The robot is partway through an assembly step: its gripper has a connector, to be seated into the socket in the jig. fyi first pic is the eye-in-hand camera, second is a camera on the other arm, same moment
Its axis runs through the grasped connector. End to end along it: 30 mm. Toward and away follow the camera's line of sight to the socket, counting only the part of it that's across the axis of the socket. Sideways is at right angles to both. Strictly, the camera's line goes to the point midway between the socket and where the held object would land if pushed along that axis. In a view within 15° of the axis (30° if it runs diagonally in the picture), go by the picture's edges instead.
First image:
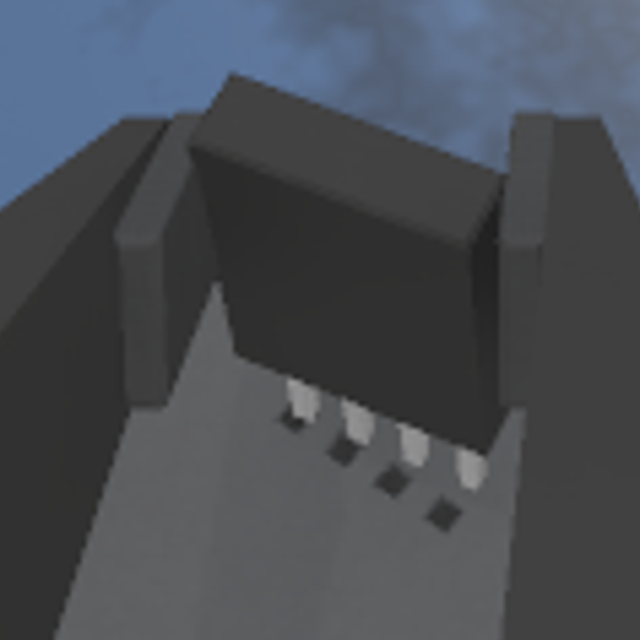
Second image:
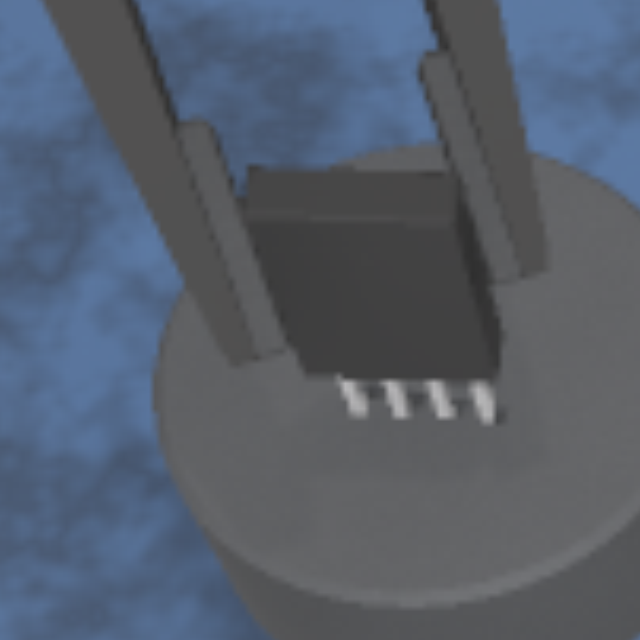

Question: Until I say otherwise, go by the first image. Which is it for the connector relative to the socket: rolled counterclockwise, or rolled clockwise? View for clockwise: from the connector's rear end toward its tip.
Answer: counterclockwise
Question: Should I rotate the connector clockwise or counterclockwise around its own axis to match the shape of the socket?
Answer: clockwise
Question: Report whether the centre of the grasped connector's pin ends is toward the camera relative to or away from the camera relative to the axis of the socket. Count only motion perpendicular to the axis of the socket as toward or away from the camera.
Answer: away
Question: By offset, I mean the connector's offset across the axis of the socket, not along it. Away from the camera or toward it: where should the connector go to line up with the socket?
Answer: Toward it
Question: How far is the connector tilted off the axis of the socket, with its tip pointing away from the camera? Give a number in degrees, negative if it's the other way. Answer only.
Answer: 0
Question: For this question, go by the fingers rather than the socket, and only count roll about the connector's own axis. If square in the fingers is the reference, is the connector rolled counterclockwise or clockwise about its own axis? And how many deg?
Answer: clockwise, 23 degrees
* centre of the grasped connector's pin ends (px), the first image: [389, 444]
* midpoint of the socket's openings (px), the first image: [368, 464]
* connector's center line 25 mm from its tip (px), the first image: [354, 209]
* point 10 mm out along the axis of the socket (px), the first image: [354, 379]
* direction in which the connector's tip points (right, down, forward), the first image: [0.00, 0.66, 0.75]
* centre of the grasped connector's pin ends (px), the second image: [424, 412]
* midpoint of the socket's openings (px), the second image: [435, 401]
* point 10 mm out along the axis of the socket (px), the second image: [413, 335]
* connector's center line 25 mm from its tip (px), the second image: [363, 233]
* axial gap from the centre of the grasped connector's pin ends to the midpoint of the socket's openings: 0 mm
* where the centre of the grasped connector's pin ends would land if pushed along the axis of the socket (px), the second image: [425, 415]
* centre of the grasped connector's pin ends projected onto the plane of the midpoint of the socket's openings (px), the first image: [389, 448]
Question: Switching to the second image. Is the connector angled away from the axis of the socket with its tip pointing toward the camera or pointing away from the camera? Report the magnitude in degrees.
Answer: 0 degrees
